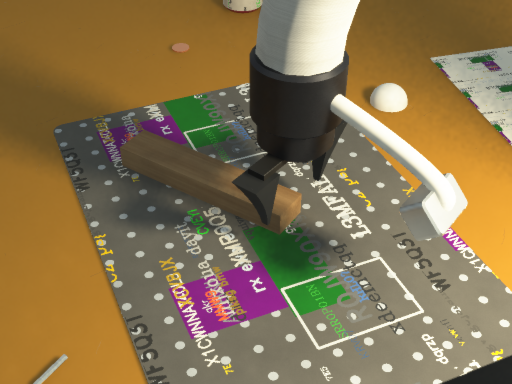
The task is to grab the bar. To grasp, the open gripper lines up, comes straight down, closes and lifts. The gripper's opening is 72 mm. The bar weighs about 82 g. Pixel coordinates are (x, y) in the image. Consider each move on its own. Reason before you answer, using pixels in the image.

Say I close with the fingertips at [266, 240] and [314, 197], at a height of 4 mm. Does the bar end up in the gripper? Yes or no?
Way in: clear.
The fingers overlap it by 17 mm from their tips.
Width at the pads: 35 mm
Once gripped, the pads press on it head-on.
Weight: about 82 g
Center of mass: [207, 178], 89 mm horizontally from the middle of where it's gripped
The pads can hold that.
Answer: Yes

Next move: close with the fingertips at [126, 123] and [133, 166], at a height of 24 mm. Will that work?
Way in: clear.
Between the pads: nothing. They close 2 mm short of it.
Answer: No

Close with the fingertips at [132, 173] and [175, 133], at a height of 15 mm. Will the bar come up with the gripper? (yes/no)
Way in: clear.
The fingers overlap it by 6 mm from their tips.
Width at the pads: 35 mm
Once gripped, the pads press on it about 5° from head-on.
Weight: about 82 g
Center of mass: [207, 178], 62 mm horizontally from the middle of where it's gripped
The pads can hold that.
Answer: yes
